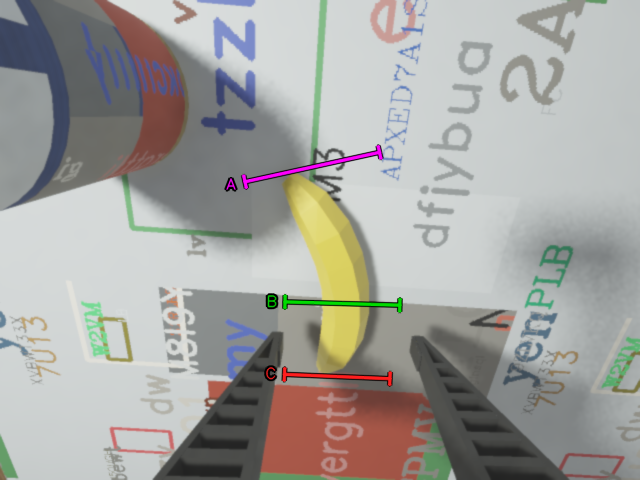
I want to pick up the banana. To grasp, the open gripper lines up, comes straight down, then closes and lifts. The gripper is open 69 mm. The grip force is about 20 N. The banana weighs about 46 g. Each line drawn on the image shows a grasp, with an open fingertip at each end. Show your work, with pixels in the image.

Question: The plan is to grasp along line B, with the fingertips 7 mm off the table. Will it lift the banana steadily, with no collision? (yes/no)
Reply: Open fingertips: (285, 301) and (399, 305)
Way in: clear.
The fingers overlap it by 17 mm from their tips.
Width at the pads: 27 mm
Once gripped, the pads press on it head-on.
Weight: about 46 g
Center of mass: (336, 286), 16 mm horizontally from the middle of where it's gripped
The pads can hold that.
Answer: yes
